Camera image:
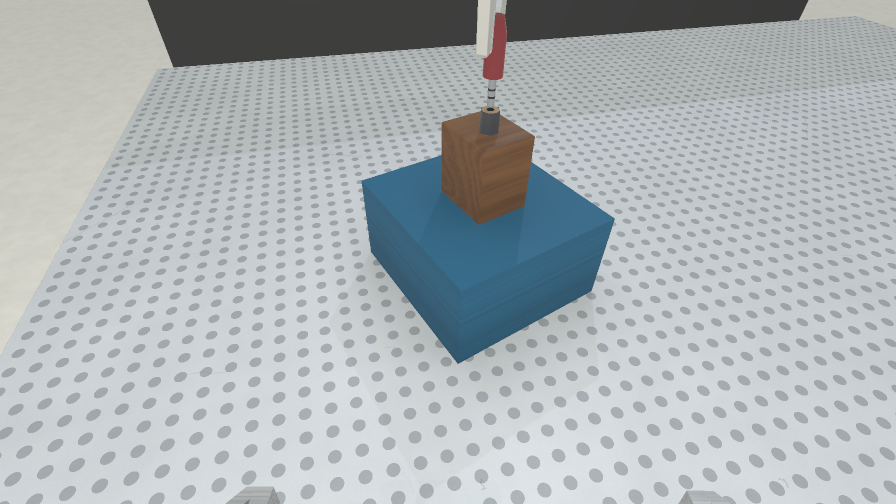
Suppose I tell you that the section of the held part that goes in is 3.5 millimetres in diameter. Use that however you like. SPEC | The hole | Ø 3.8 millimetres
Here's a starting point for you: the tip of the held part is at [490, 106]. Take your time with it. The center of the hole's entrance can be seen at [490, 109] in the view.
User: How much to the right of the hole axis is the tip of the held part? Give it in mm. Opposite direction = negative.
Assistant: -0.1
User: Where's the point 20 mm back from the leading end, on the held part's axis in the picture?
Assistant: [493, 62]
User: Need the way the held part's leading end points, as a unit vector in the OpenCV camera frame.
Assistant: [-0.01, 0.74, 0.67]
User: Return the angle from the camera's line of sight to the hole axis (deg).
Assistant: 66
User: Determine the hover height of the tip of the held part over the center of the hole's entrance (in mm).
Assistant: 1.0
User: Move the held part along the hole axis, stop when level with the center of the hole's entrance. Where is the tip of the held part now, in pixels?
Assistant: [490, 108]
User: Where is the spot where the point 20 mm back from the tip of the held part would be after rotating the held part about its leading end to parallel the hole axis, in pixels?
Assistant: [493, 62]
